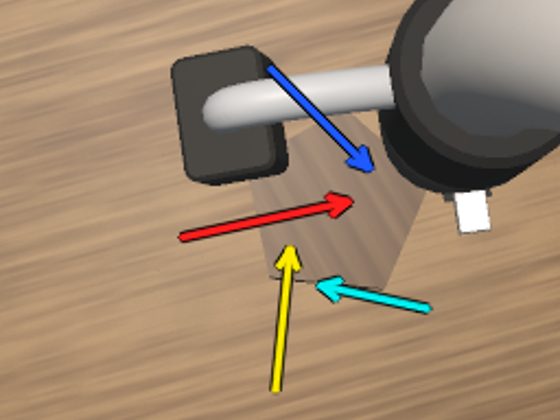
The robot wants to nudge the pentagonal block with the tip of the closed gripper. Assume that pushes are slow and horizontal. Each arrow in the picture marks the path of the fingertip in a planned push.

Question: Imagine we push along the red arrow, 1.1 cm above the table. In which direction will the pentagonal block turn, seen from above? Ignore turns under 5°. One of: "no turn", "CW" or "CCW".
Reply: no turn
